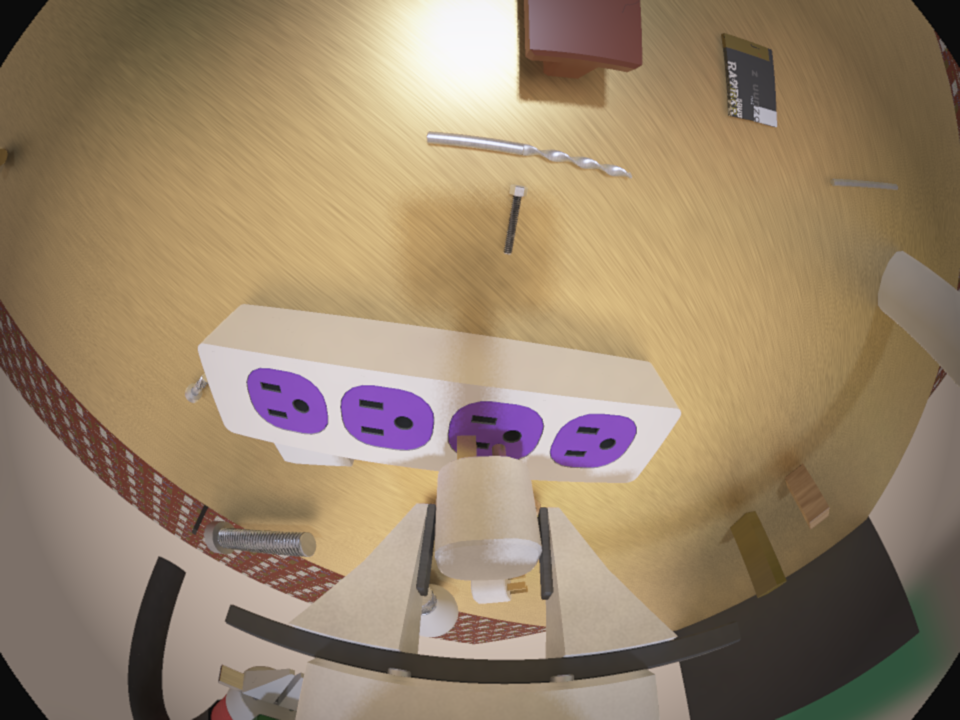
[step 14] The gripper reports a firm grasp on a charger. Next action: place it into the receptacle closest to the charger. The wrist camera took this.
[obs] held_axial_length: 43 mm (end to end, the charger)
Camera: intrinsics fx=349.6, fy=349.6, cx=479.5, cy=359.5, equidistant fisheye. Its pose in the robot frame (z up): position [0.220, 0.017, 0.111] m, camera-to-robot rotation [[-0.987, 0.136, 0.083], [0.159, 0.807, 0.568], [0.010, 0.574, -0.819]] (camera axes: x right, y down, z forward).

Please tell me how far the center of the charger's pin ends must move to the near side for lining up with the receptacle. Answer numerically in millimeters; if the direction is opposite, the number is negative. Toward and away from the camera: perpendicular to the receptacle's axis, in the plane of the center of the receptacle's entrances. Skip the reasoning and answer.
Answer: +4.9
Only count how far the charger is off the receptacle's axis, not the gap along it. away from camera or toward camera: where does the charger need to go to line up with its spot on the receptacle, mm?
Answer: toward camera, 4.9 mm
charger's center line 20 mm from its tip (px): (484, 496)
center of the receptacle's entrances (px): (495, 434)
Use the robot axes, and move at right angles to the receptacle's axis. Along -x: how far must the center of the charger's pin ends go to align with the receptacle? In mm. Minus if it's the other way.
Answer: +5.5
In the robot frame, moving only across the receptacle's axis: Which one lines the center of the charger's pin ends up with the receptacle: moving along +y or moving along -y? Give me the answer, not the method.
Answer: -y
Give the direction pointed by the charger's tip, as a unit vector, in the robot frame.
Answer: [0.03, -0.02, -1.00]
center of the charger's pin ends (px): (481, 447)
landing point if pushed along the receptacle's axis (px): (481, 444)
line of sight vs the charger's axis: 51 degrees
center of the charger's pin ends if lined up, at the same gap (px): (495, 437)
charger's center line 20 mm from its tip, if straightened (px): (482, 495)
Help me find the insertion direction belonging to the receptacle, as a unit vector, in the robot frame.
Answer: [0.00, 0.00, -1.00]
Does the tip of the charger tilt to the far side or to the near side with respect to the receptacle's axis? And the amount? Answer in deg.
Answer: near side, 1 degree
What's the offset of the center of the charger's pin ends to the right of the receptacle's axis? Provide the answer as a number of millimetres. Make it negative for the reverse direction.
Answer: -4.9
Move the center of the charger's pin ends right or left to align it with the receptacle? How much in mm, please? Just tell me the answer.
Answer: right, 4.9 mm
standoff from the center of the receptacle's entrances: 1.4 mm
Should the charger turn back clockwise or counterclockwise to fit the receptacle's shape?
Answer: clockwise
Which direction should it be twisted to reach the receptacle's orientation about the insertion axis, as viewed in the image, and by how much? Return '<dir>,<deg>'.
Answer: clockwise,10
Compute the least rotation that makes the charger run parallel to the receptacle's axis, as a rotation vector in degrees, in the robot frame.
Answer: [1, 2, 0]
